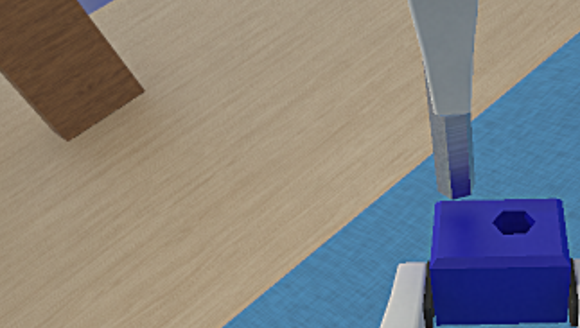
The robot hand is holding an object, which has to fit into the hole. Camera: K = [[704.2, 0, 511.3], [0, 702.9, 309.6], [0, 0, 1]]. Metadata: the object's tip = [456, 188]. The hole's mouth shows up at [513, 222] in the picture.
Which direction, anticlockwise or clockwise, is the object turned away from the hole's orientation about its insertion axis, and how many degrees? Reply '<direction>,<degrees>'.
anticlockwise,19
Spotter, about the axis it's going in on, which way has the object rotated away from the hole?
Counterclockwise
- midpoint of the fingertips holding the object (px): [449, 82]
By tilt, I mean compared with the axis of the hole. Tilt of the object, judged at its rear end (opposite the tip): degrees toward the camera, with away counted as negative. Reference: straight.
5°
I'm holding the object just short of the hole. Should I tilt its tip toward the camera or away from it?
Toward the camera.
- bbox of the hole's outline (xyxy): [493, 210, 534, 234]
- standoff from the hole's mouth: 3 mm
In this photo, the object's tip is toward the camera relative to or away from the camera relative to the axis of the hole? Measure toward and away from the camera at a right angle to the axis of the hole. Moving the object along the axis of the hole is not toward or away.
away
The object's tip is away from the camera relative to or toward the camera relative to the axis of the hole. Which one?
away
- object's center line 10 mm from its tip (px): [452, 145]
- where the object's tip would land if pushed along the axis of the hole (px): [457, 203]
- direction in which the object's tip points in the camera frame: [0.01, 0.64, 0.77]
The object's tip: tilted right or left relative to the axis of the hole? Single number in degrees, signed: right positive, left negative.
0
